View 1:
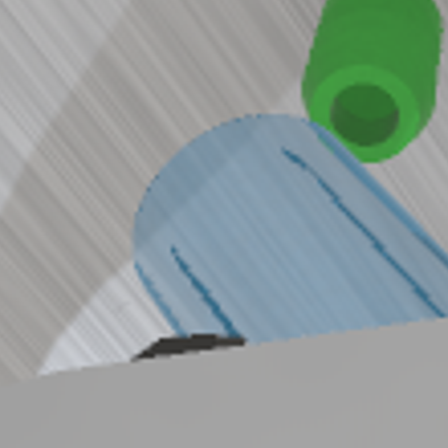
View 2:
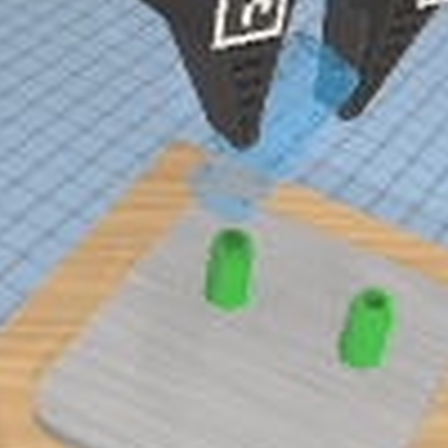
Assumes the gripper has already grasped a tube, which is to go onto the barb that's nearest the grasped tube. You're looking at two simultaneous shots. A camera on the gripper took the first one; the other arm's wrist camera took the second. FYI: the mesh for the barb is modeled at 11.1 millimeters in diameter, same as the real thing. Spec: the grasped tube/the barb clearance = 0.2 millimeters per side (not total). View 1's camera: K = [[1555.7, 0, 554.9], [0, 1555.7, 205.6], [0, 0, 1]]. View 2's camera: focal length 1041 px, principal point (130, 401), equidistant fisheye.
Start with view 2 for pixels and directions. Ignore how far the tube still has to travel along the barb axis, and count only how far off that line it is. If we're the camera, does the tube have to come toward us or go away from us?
away from us
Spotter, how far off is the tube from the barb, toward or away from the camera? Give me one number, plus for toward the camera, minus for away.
+5 mm
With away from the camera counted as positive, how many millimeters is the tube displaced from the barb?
-5 mm
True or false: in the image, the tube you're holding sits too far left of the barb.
True
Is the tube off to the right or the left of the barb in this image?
The left
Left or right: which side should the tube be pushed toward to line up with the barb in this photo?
right
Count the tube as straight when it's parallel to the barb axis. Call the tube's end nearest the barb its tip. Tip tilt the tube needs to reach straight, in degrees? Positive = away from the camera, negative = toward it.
+16°
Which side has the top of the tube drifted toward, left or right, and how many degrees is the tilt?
Right, 28°
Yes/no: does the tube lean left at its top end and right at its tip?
no
